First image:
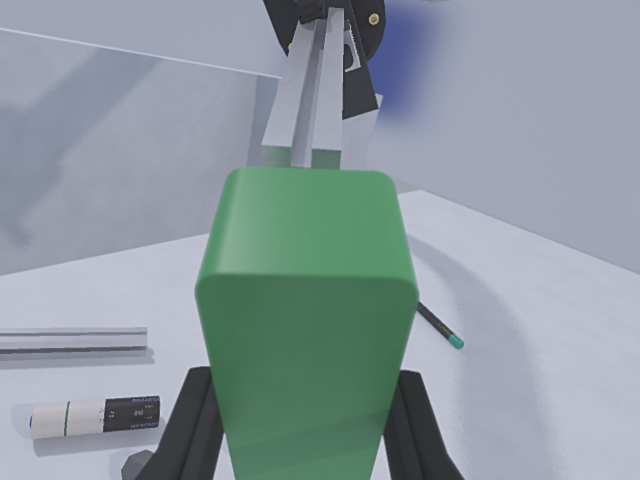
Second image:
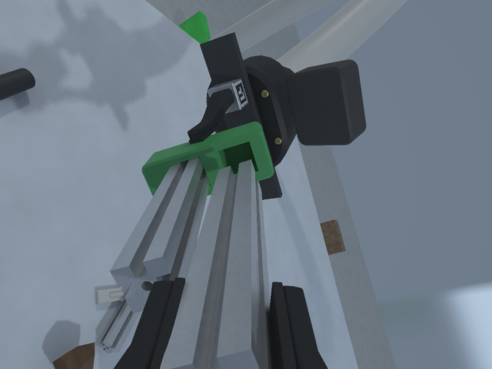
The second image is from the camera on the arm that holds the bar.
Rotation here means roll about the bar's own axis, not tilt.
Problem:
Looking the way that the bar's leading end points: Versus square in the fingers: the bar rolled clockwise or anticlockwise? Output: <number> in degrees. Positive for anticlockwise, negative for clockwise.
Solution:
21.7
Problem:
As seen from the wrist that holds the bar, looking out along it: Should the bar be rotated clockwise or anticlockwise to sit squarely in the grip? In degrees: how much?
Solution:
21.7 deg clockwise
